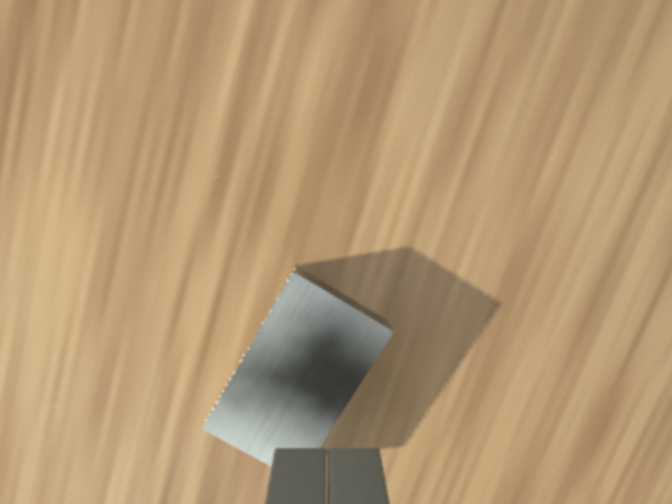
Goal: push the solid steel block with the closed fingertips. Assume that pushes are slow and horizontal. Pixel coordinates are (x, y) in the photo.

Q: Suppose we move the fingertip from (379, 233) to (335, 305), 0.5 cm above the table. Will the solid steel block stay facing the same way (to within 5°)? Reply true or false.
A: true

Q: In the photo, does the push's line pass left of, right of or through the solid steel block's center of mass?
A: Through it

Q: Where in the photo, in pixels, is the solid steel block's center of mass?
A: (297, 373)

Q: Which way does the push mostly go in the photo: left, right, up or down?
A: down
